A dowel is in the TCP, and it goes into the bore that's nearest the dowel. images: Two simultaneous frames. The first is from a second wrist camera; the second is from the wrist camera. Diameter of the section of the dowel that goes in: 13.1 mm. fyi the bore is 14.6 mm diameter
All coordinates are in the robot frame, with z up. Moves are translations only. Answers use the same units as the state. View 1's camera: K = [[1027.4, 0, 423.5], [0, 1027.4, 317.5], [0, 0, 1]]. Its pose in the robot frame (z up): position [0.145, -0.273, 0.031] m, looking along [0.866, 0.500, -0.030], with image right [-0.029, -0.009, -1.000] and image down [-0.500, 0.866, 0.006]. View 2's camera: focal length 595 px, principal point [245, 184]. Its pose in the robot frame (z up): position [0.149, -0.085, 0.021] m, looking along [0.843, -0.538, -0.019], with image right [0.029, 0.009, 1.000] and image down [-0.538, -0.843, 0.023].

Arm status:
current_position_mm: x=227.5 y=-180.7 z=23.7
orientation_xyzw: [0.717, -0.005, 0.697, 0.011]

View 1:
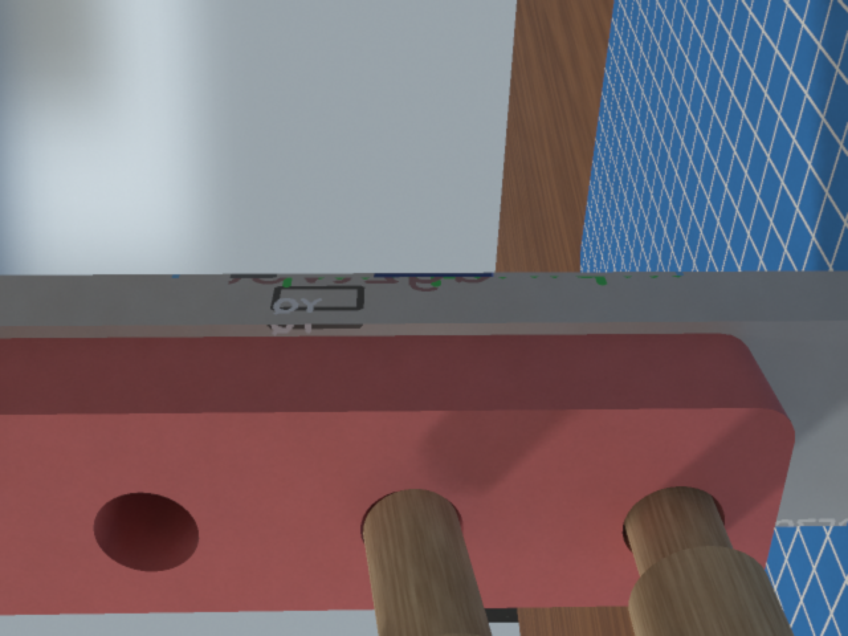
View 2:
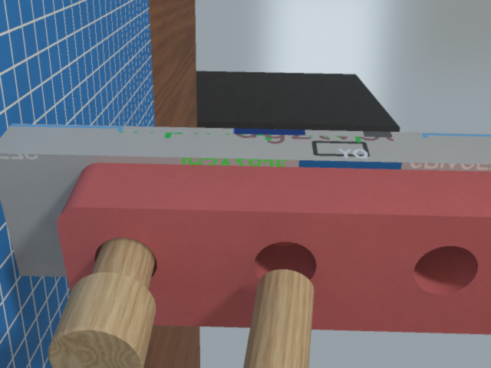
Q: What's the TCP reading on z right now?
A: 23.7 mm

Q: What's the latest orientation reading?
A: [0.717, -0.005, 0.697, 0.011]
